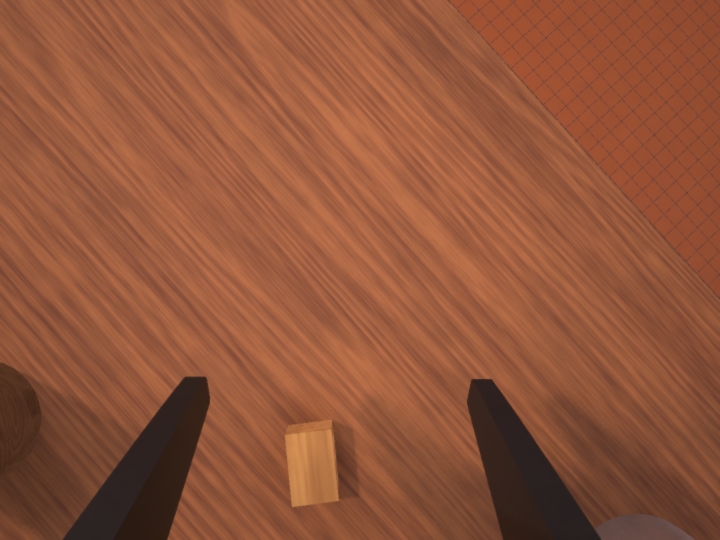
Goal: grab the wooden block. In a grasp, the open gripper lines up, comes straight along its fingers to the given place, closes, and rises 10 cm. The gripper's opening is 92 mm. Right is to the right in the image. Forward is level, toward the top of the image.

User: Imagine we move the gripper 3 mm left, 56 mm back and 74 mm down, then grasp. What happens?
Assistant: It's held firmly, and lifts cleanly.
